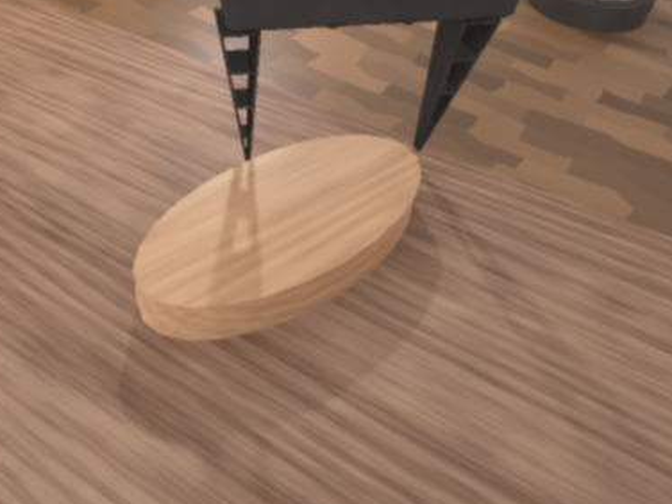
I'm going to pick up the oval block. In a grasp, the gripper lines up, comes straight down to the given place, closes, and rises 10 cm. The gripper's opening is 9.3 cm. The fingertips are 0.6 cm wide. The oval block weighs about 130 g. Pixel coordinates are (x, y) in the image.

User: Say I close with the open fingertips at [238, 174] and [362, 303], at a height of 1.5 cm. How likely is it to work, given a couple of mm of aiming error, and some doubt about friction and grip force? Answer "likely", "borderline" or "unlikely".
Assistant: borderline
